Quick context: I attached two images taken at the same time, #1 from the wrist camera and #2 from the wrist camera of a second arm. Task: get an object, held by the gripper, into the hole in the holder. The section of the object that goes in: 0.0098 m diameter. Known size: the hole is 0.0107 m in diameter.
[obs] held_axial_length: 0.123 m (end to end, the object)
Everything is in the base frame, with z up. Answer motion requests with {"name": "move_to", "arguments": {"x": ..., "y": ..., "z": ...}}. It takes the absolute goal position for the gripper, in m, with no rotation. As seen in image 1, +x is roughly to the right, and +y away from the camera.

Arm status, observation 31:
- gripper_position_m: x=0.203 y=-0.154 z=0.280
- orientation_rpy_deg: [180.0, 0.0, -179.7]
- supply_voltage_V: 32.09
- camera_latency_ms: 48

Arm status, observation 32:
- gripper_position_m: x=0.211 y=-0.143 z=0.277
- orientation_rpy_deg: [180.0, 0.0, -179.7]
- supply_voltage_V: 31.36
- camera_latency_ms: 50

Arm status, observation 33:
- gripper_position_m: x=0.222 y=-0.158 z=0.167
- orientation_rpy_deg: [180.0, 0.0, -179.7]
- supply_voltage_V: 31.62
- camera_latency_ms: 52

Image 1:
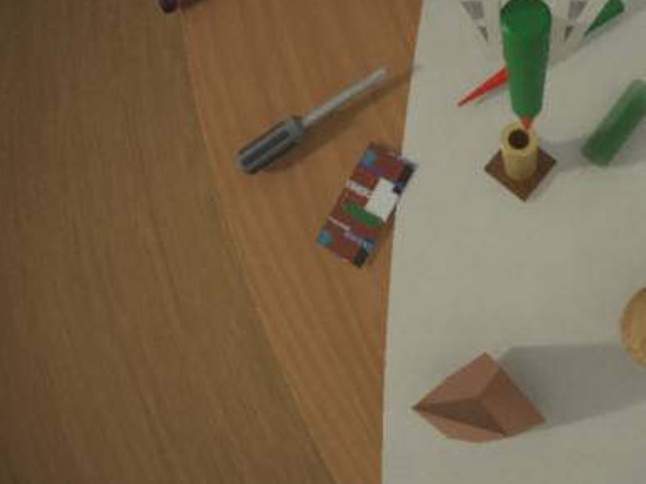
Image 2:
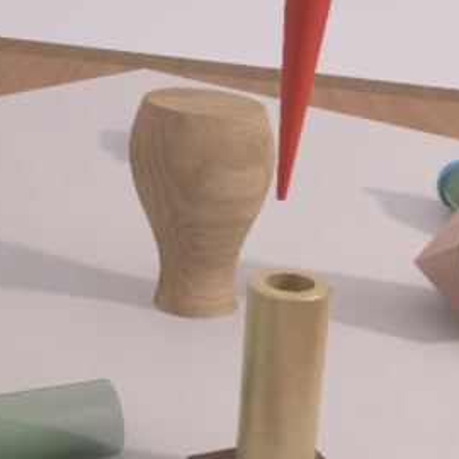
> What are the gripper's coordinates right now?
x=0.222 y=-0.158 z=0.167
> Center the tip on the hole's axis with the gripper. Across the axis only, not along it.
{"name": "move_to", "arguments": {"x": 0.218, "y": -0.158, "z": 0.167}}
